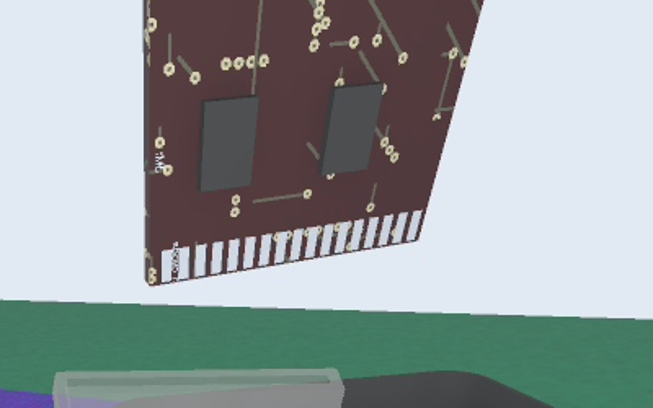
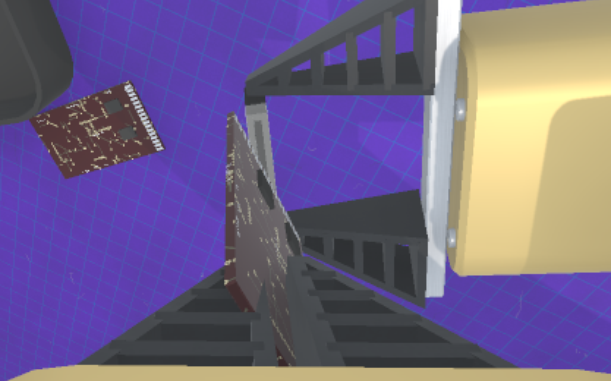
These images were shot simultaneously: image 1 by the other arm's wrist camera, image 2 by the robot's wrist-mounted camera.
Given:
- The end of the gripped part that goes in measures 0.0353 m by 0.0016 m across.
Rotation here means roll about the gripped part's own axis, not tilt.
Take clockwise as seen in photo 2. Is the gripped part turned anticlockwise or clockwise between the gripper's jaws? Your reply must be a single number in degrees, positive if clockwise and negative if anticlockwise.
-28
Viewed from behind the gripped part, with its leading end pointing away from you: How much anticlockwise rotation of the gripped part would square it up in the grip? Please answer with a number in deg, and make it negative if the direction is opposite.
-28
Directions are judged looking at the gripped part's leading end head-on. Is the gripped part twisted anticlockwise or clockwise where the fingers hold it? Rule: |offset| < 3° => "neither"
Clockwise
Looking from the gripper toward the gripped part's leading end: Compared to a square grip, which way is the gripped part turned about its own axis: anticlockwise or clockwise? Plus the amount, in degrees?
Anticlockwise, 28°
